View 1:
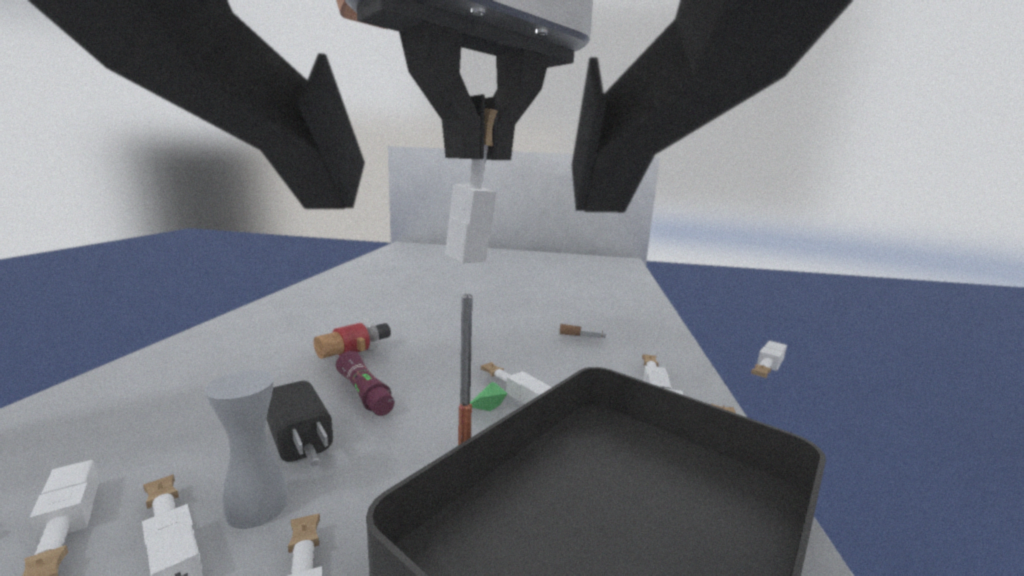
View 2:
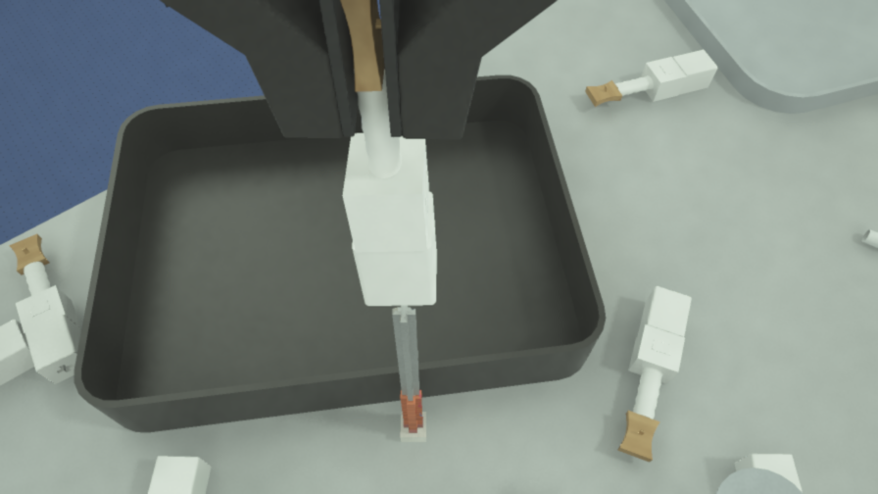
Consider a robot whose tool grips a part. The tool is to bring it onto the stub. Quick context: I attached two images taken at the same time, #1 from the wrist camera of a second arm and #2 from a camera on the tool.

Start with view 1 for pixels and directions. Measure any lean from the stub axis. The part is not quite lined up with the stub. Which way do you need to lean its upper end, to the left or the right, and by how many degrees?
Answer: To the left, 7°
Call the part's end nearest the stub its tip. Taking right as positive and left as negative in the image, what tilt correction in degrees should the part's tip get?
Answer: 7°
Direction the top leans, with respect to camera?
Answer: Toward the camera.
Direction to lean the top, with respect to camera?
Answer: Away from the camera.
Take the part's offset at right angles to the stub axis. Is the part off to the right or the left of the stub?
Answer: It's off to the left.
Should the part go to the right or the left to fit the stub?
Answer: It should go to the right.
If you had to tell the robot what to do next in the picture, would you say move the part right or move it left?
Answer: I'd say move it right.
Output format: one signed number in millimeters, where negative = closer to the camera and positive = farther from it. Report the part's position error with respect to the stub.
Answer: 0.8
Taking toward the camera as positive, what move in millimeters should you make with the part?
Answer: 0.8 mm
